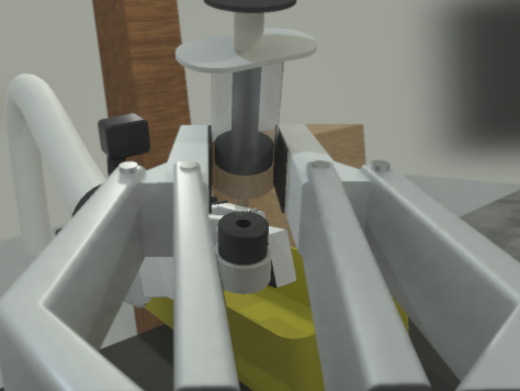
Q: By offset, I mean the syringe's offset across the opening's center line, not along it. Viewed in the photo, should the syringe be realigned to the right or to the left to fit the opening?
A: Right
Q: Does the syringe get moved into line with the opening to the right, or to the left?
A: right
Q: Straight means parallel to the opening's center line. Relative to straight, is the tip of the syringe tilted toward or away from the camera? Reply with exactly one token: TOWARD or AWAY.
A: AWAY
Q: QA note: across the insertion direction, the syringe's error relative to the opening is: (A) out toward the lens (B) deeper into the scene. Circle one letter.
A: A
